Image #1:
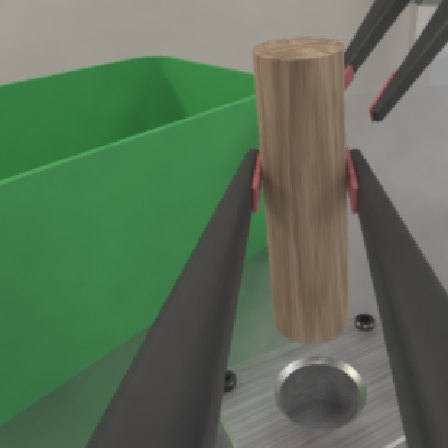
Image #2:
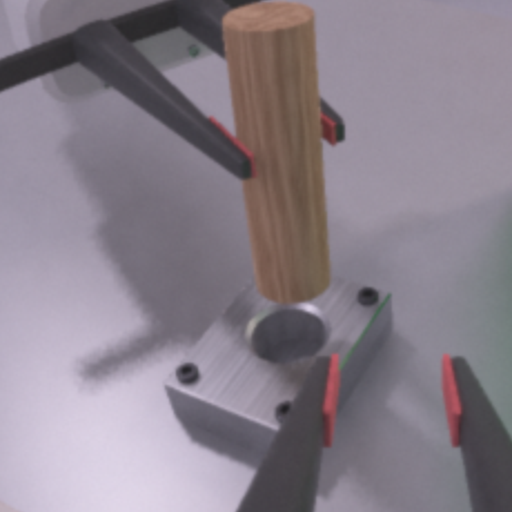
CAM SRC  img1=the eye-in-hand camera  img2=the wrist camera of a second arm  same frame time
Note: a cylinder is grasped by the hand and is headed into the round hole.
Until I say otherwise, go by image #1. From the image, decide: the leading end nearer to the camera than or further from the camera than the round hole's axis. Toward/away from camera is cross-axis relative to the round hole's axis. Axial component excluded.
Further

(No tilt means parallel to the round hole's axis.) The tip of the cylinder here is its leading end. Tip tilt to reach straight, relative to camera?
2.7° toward the camera.

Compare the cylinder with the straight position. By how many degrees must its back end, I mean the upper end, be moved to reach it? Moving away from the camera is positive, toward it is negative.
+2.7°

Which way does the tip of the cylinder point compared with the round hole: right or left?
Right

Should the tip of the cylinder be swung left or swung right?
It should be swung left.
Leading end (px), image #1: (311, 315)
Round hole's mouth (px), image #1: (320, 390)
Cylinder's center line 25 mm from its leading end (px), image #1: (307, 238)
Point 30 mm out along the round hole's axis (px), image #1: (322, 300)
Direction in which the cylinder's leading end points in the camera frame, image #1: [0.05, 0.94, 0.34]
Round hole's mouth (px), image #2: (287, 331)
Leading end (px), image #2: (293, 279)
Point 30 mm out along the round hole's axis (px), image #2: (275, 255)
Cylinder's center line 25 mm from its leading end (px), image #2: (285, 204)
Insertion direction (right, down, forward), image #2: [0.04, 0.73, 0.68]
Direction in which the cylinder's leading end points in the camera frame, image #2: [0.02, 0.78, 0.63]
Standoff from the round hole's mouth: 22 mm
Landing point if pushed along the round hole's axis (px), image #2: (301, 335)
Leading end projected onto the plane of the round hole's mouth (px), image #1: (310, 379)
